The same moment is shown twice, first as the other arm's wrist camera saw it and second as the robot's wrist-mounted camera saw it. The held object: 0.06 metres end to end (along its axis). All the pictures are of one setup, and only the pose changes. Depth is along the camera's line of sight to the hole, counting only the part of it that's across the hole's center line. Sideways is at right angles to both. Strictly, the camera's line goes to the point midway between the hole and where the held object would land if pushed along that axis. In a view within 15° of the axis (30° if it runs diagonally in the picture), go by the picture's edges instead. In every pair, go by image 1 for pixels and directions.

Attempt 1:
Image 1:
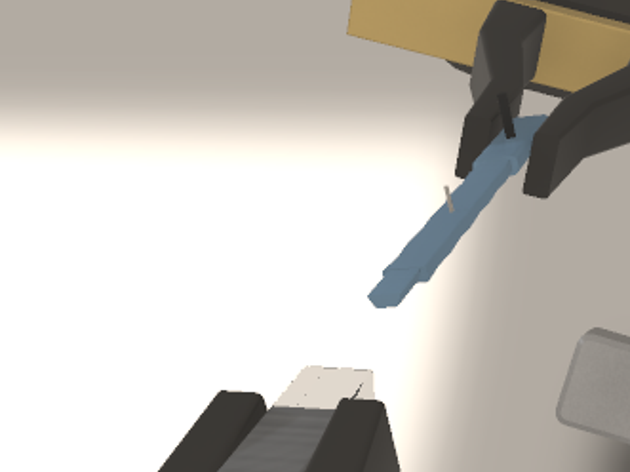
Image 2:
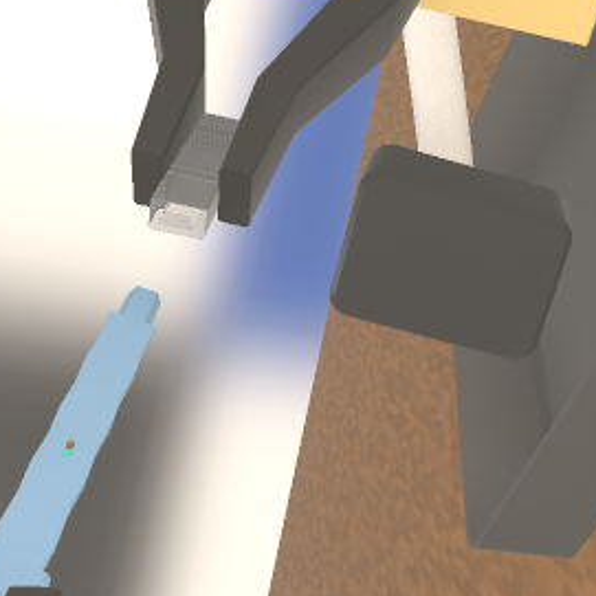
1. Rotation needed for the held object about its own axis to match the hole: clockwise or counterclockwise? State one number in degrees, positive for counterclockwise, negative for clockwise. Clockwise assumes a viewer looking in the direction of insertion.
+11
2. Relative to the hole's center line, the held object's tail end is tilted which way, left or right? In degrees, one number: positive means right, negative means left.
+1
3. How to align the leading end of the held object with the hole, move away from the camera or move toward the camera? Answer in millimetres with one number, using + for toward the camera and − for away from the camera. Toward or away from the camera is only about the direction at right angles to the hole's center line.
-3

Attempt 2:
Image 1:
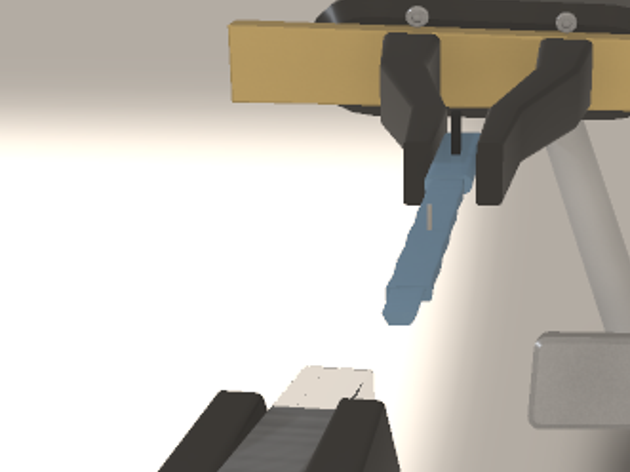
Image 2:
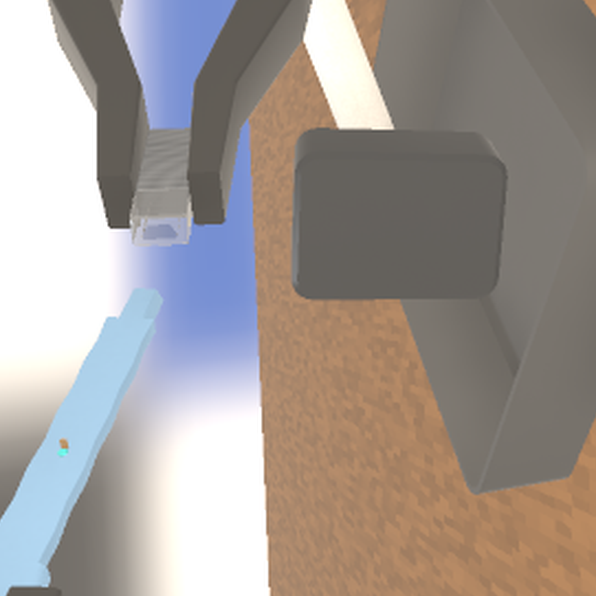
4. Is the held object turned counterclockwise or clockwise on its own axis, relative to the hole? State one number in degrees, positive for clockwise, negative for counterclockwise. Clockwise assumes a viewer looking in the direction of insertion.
-2
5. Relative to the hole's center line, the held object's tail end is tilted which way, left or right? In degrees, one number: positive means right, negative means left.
-9
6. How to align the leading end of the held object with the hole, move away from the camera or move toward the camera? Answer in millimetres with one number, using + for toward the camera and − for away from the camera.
+1

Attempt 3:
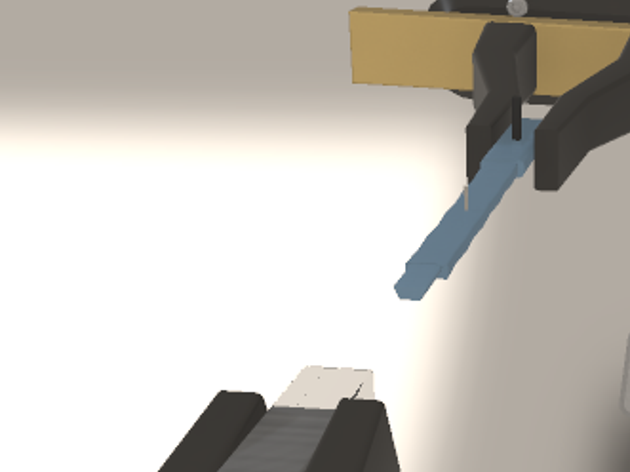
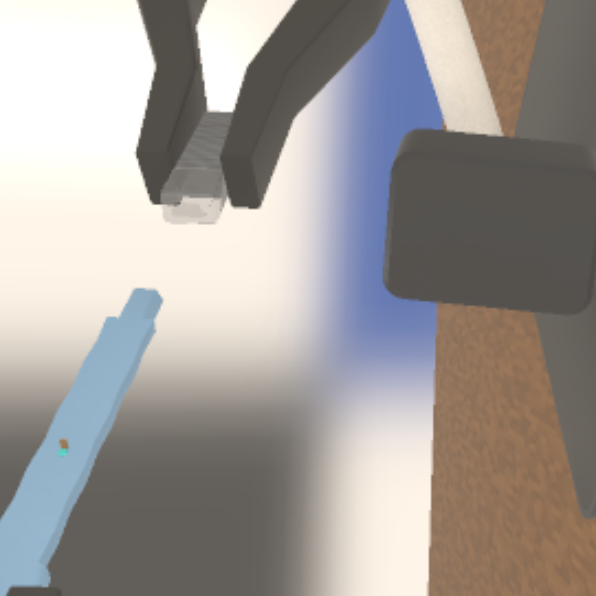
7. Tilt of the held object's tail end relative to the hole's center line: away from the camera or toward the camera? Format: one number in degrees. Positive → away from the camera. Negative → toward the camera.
0
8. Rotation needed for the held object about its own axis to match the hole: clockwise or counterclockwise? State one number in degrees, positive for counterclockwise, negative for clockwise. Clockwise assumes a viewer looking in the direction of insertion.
0
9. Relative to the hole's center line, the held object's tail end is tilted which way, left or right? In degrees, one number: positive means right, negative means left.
0
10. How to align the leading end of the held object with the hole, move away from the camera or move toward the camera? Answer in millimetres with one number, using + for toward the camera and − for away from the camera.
0

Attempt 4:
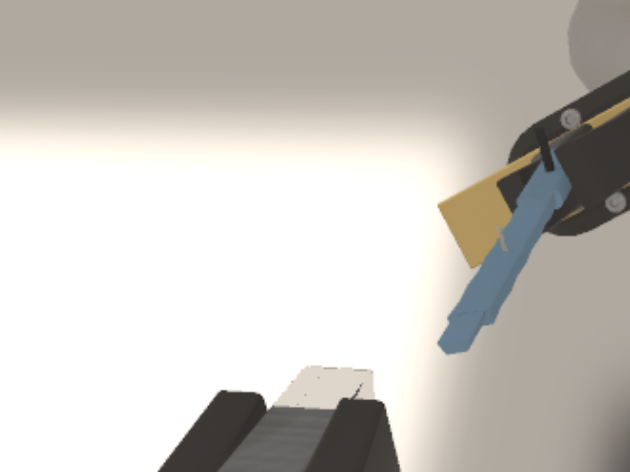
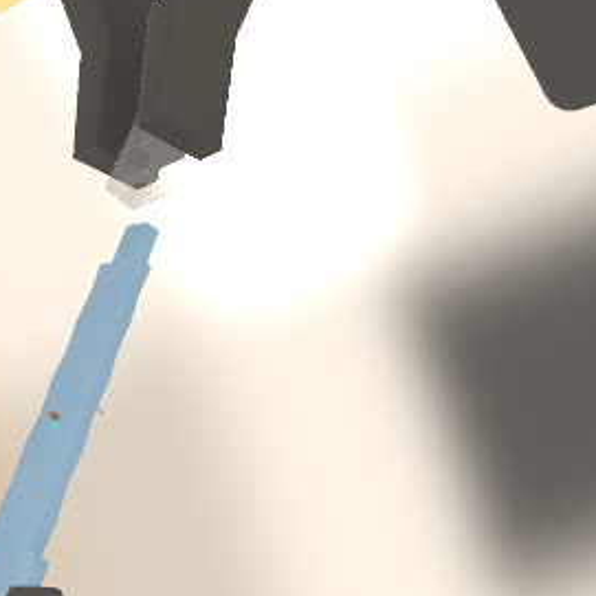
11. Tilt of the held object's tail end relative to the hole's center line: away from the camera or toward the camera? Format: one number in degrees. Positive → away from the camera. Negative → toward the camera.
0
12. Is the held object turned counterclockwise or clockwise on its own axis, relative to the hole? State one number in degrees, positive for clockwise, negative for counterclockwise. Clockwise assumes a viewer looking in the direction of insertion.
+14
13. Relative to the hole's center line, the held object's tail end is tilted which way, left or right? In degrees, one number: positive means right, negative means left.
0
